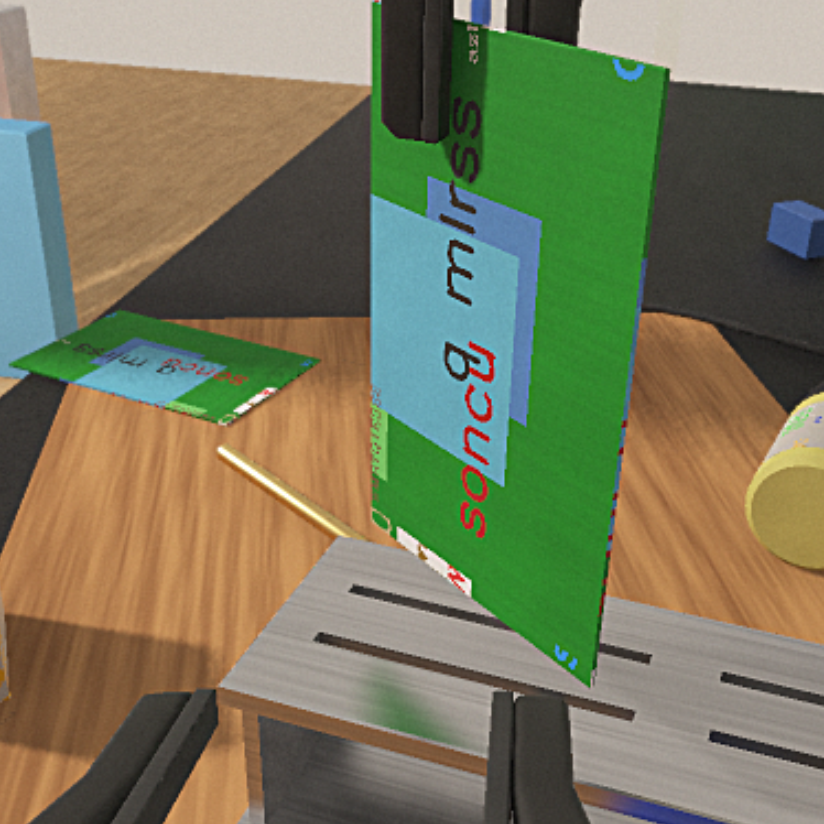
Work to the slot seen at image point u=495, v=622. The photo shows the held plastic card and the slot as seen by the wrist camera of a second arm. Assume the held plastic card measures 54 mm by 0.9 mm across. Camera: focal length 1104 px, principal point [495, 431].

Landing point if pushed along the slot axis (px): [467, 674]
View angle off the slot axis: 52°
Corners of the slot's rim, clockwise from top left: [353, 584], [651, 654], [649, 664], [347, 592]
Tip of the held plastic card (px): [471, 596]
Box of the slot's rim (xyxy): [347, 584, 651, 664]
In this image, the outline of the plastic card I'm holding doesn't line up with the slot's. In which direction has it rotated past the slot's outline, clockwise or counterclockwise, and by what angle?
Clockwise, 32°.
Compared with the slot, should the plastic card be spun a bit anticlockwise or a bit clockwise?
anticlockwise
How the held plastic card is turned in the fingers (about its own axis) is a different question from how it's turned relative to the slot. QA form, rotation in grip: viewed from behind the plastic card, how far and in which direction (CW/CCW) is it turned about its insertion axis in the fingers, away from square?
32° CW
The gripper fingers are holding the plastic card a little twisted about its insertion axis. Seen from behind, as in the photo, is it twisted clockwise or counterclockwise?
Clockwise
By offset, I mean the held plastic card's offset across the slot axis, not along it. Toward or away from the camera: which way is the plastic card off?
Toward the camera
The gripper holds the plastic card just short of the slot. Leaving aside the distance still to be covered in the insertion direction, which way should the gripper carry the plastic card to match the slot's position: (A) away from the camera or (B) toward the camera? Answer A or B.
A
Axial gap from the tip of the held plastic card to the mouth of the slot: 16 mm
